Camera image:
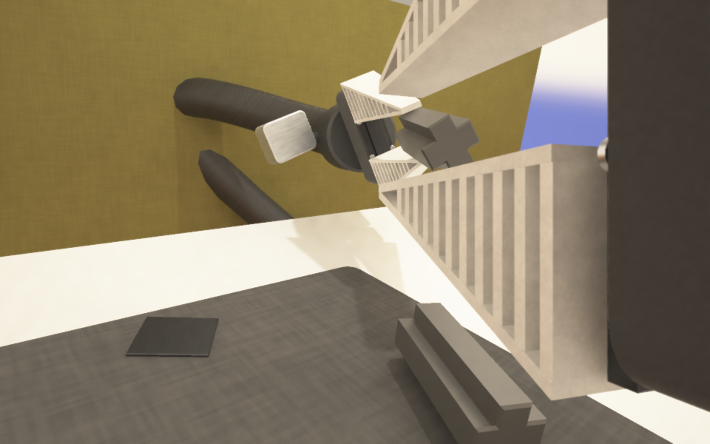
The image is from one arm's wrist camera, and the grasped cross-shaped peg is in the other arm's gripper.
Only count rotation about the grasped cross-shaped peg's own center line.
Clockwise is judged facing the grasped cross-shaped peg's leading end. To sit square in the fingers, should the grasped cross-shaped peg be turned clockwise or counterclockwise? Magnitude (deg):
10° clockwise
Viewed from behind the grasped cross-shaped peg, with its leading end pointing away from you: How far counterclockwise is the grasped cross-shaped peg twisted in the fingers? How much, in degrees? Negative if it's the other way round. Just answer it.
-10
